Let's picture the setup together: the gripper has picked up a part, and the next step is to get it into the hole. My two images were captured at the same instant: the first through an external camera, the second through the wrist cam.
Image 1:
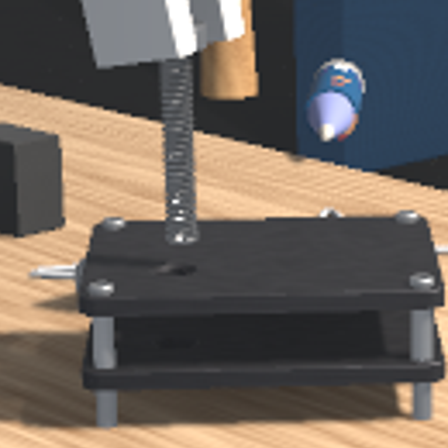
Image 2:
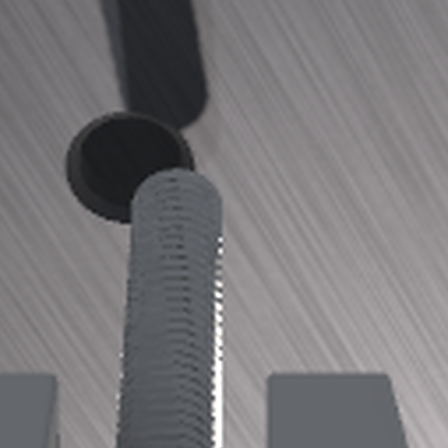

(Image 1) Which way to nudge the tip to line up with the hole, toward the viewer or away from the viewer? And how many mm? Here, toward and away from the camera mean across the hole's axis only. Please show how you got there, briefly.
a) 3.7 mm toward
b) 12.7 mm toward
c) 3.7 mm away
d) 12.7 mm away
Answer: Image 1: tip at (182, 240), hole at (173, 269)
Image 2: tip at (177, 205), hole at (130, 168)
Let g be the gap along the axis, d the offset away from image 1's camera, and s the offset to the right in image 1
s ≈ 2.2 mm
In image 1 it looks 7.1 mm out along the axis: 0.97 g + 0.26 d = 7.1
In image 2 it looks 4.3 mm across the axis (right is positive): 0.82 d + 0.57 s = 4.3
Solving: g = 6.3 mm, d = 3.7 mm
Answer: a
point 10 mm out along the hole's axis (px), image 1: (172, 229)
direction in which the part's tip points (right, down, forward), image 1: [0.01, 0.95, 0.32]
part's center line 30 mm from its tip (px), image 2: (169, 400)
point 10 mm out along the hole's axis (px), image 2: (126, 226)
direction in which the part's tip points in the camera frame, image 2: [0.00, -0.58, 0.81]
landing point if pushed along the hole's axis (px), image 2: (179, 169)
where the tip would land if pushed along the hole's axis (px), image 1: (182, 265)
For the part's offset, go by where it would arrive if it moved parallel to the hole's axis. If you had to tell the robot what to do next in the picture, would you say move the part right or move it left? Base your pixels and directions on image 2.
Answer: I'd say move it left.
